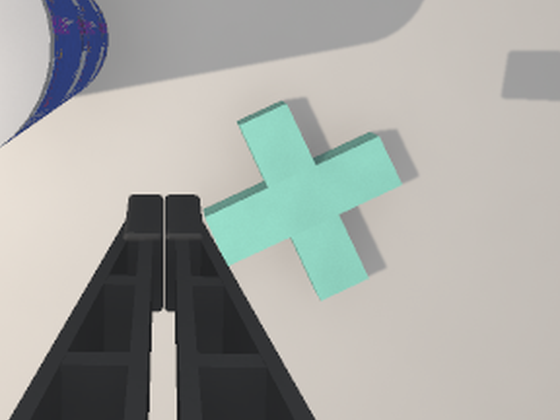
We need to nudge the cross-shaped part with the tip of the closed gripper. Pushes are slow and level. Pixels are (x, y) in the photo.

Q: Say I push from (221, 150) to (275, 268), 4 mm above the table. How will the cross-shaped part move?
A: It slides, and turns counterclockwise by about 45° (seen from above).
